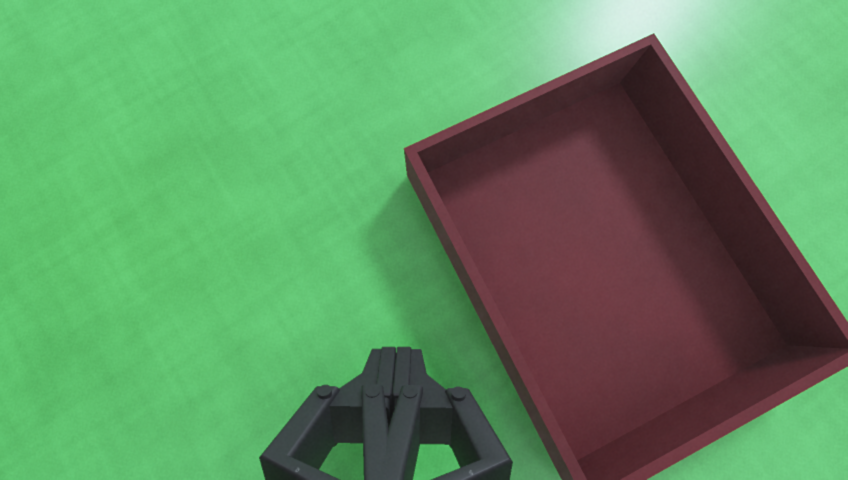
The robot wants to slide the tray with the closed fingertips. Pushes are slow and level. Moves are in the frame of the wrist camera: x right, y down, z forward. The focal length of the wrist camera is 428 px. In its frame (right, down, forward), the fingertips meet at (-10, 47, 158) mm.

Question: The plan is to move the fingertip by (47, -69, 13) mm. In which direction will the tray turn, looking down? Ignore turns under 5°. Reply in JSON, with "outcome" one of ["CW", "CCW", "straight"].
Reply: {"outcome": "CW"}

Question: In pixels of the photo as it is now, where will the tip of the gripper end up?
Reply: (515, 184)

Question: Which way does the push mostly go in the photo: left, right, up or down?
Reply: up
